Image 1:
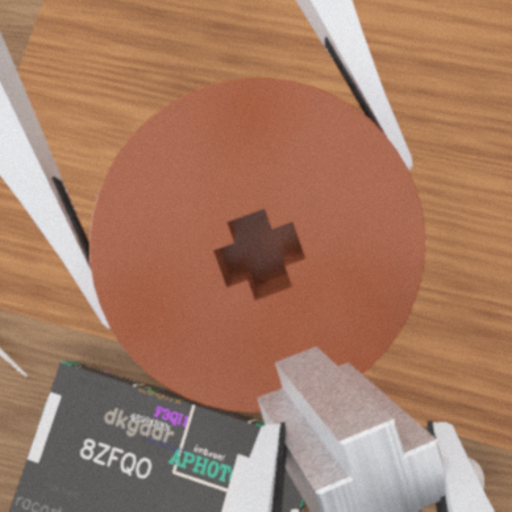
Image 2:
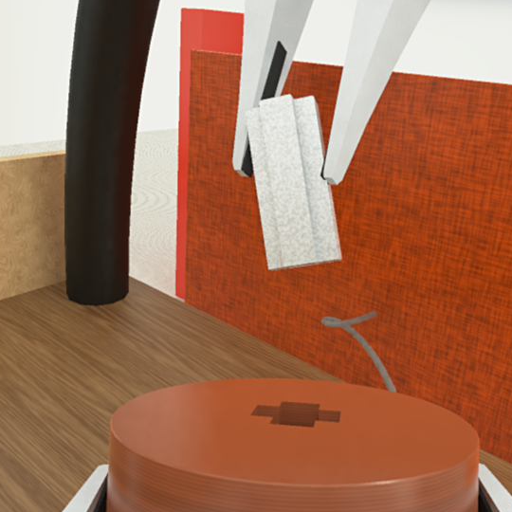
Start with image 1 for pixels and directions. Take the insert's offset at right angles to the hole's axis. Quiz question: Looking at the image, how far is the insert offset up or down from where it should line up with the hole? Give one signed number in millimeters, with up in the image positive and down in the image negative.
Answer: -21.0 mm
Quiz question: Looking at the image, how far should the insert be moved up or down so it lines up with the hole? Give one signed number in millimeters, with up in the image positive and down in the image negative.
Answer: +21.0 mm
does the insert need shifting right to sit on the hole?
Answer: no
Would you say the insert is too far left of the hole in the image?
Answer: No
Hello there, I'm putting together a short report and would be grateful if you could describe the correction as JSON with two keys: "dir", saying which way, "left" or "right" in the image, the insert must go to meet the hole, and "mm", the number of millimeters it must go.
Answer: {"dir": "left", "mm": 8.6}
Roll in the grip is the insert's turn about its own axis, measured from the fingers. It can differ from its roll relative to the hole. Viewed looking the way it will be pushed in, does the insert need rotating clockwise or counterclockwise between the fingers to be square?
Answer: clockwise
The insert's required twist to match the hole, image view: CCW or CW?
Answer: CCW
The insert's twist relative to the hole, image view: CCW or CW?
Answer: CW
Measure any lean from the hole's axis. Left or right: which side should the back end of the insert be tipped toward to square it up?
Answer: Left
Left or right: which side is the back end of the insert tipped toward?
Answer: Right
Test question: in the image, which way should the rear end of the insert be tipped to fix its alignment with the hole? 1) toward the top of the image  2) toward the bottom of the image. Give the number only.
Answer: 2
